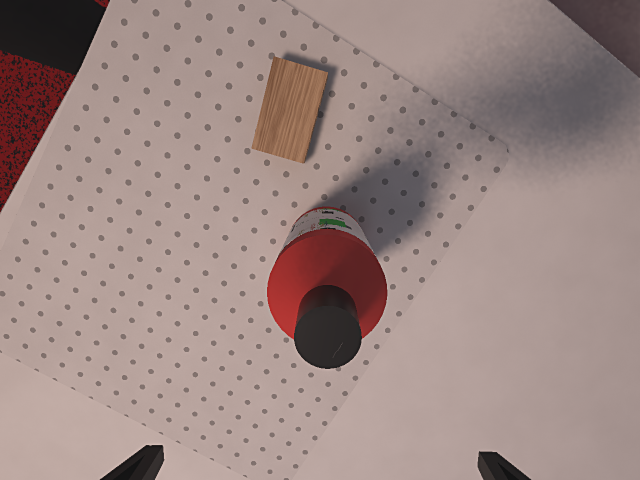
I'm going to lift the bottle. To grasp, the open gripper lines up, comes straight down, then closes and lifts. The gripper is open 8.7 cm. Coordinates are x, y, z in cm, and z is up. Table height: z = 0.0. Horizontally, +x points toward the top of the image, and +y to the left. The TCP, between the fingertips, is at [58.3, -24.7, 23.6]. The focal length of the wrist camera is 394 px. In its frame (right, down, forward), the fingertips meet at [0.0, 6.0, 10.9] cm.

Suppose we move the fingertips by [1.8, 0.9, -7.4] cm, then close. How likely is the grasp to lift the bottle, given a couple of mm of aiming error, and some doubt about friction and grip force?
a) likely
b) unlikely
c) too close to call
b

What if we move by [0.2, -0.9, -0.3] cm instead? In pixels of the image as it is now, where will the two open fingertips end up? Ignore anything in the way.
[200, 439] and [506, 445]

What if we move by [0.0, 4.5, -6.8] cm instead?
[124, 341] and [318, 344]

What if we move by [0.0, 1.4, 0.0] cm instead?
[113, 452] and [426, 458]

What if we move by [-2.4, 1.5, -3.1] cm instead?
[161, 447] and [398, 451]

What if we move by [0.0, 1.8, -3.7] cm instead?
[156, 379] and [391, 383]

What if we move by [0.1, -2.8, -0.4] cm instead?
[265, 441] and [572, 447]

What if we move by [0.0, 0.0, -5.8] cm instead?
[218, 352] and [425, 356]
